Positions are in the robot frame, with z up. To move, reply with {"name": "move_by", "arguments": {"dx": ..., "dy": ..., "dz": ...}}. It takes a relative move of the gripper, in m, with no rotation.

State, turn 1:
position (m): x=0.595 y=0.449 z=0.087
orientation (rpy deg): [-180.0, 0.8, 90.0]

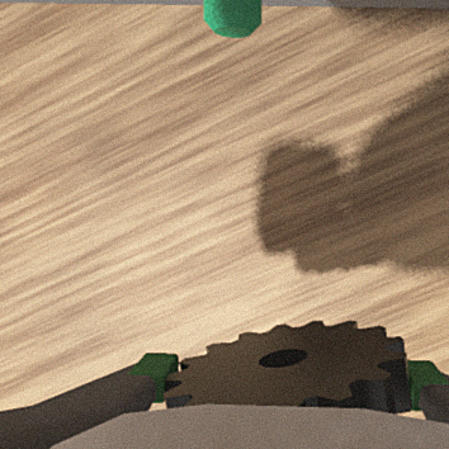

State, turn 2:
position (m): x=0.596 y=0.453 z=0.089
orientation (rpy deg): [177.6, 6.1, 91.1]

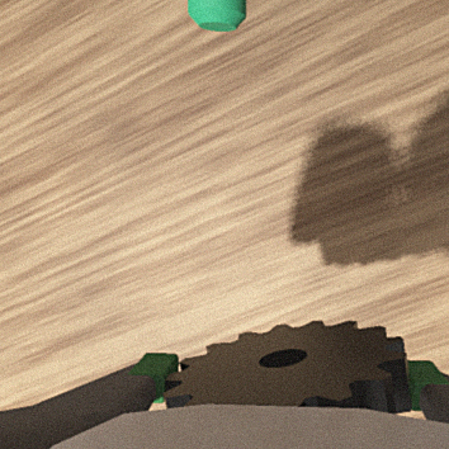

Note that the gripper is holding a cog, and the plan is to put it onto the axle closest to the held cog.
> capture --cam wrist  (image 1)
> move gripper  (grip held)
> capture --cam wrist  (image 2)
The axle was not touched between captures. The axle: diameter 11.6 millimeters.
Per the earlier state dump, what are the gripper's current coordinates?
x=0.596 y=0.453 z=0.089
